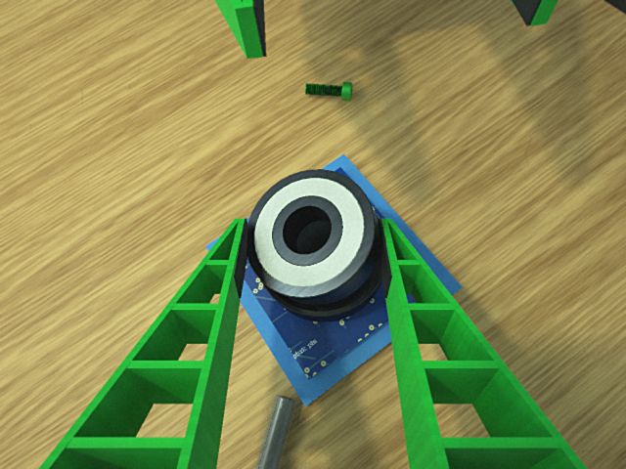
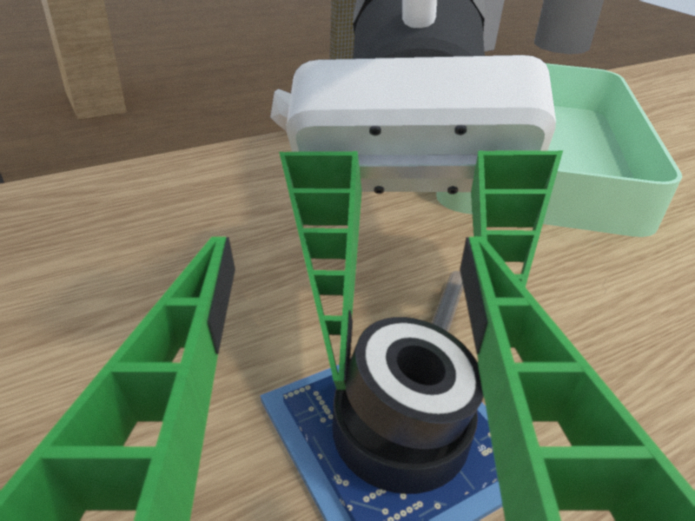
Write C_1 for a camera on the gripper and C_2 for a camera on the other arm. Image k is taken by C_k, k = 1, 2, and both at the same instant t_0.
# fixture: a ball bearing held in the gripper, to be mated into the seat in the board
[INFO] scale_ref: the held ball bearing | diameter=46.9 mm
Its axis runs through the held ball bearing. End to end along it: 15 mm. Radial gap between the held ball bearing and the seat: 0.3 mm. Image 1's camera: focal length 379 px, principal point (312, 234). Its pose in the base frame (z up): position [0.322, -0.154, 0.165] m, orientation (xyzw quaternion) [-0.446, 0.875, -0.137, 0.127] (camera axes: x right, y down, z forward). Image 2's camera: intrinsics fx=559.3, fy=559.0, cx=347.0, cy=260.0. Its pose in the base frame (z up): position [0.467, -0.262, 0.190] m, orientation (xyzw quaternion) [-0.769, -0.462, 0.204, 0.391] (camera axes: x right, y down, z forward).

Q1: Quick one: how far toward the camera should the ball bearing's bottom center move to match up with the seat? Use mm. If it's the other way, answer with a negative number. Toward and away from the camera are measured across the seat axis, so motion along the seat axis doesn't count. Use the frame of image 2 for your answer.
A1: 0.0
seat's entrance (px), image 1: (320, 248)
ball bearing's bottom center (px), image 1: (318, 242)
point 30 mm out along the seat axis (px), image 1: (312, 219)
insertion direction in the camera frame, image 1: [0.10, 0.35, 0.93]
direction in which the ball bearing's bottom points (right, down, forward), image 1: [0.30, 0.32, 0.90]
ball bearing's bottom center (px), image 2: (407, 391)
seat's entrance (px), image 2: (405, 404)
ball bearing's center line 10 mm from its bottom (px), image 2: (416, 373)
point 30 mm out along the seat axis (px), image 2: (415, 347)
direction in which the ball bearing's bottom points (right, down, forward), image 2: [-0.25, 0.76, 0.59]
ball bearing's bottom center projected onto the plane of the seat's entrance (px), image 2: (405, 404)
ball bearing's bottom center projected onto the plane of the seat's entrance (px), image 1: (320, 248)
